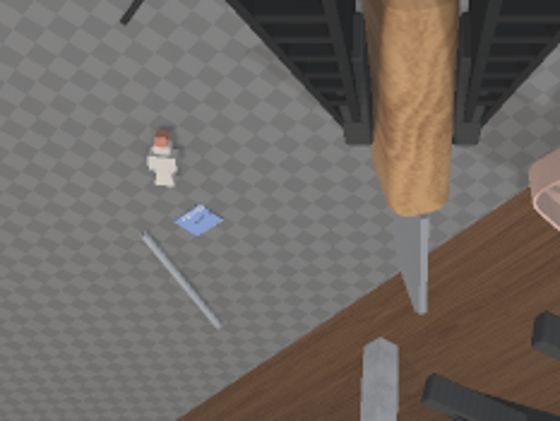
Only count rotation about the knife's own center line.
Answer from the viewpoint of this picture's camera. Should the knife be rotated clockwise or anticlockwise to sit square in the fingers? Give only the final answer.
Clockwise
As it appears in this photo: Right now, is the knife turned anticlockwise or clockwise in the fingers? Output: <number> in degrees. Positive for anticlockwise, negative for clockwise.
18
